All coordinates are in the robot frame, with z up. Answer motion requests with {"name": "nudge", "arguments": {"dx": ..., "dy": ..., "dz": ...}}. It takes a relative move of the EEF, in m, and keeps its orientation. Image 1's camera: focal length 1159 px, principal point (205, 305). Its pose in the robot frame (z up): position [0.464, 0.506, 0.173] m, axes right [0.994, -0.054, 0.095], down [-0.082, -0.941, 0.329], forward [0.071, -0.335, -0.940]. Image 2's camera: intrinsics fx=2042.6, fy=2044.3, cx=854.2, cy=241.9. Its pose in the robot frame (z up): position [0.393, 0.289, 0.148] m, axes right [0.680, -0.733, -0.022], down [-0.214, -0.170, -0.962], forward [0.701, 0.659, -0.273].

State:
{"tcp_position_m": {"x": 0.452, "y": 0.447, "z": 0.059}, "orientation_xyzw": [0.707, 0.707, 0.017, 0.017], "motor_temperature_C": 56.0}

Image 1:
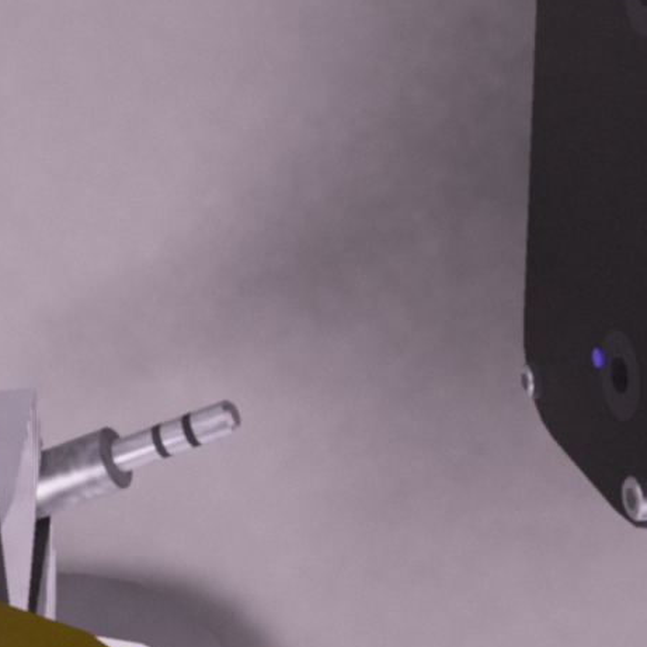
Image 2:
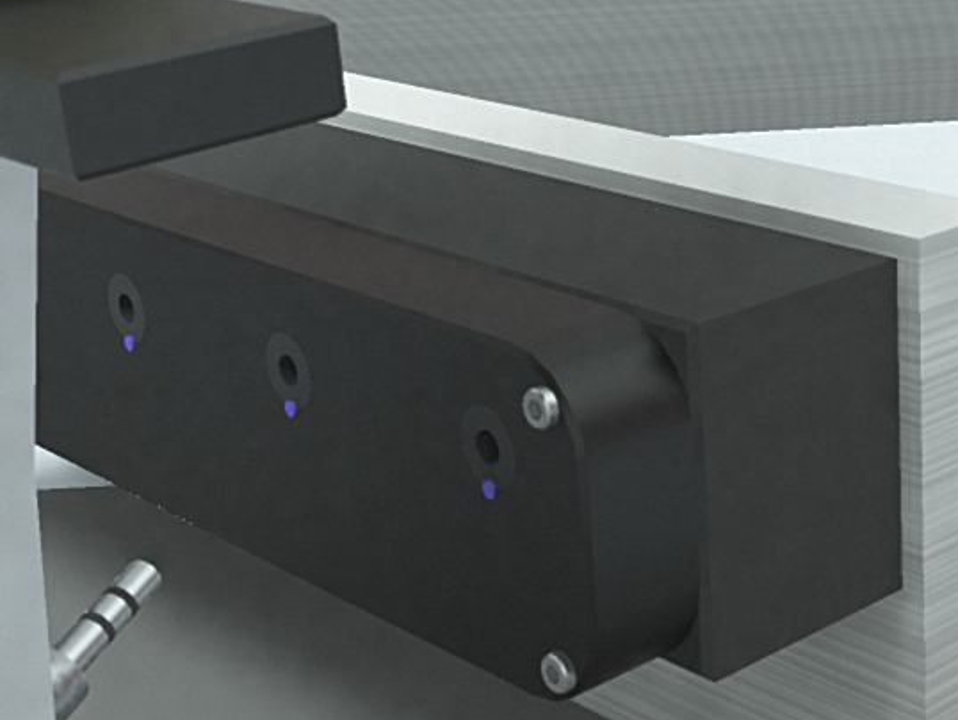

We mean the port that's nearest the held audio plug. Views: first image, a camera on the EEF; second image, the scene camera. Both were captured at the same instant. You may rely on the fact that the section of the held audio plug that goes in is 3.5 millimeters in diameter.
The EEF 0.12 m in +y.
{"name": "nudge", "arguments": {"dx": 0.000, "dy": 0.120, "dz": 0.000}}
